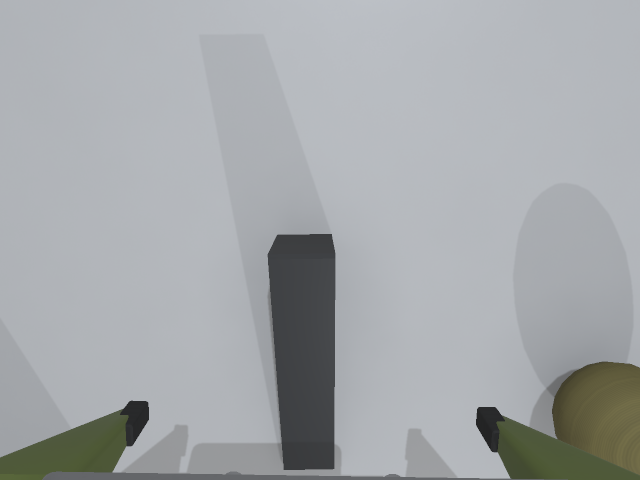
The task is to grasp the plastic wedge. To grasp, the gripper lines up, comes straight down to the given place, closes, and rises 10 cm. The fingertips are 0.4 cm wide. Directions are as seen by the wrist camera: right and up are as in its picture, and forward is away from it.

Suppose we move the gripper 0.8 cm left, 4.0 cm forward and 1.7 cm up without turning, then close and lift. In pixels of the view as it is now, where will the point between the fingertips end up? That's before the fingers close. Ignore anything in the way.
[295, 336]

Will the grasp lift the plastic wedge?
No
